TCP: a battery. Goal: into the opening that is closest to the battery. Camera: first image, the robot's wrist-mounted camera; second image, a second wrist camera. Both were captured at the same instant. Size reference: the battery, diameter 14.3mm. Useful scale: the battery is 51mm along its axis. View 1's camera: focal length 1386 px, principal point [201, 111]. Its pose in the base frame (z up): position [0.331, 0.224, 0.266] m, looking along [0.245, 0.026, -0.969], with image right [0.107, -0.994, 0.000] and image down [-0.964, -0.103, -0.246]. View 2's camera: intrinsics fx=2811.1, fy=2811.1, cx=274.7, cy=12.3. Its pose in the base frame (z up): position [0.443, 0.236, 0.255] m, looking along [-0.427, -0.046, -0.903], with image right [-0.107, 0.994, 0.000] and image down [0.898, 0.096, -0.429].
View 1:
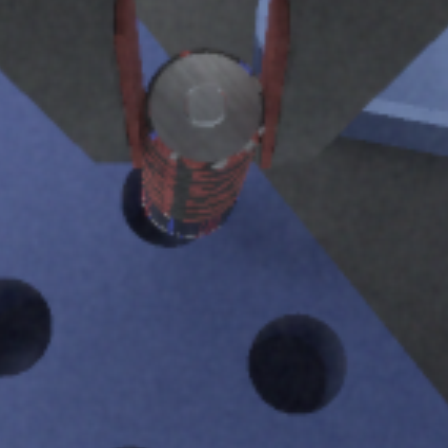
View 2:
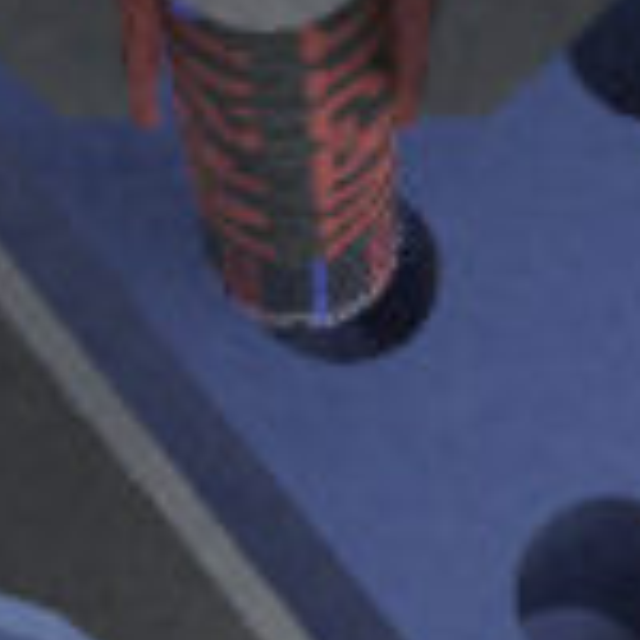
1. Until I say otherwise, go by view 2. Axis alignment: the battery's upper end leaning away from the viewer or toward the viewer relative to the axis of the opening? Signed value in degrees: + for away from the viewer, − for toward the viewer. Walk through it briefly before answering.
If it were straight, the battery would be seen about 21° from end-on
It's seen about 21° from end-on
Its upper end leans 21 - 21 = 0°
Final answer: 0
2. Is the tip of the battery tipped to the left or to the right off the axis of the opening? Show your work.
Tip at [301, 238]
30 mm back along its center line: [283, 71]
If it were straight, that would be at [305, 70]
The difference has a component of 22.1 px to the left
At about 15.7 px/mm, that's 22.1 / 15.7 = 1.4 mm
Its upper end leans asin(1.4 / 30) = 3° that way, so its tip points to the right
Final answer: Right
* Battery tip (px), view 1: [189, 191]
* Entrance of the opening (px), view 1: [168, 199]
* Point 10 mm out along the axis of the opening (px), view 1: [167, 186]
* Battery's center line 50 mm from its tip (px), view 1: [205, 107]
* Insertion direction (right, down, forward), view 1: [0.00, 0.25, 0.97]
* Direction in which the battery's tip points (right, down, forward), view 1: [-0.05, 0.25, 0.97]
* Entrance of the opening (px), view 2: [342, 269]
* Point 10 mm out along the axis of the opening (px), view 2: [345, 221]
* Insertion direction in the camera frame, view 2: [0.00, 0.43, 0.90]
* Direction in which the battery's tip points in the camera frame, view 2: [0.05, 0.43, 0.90]
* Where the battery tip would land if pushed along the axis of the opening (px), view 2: [300, 269]
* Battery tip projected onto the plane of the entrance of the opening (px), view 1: [189, 199]
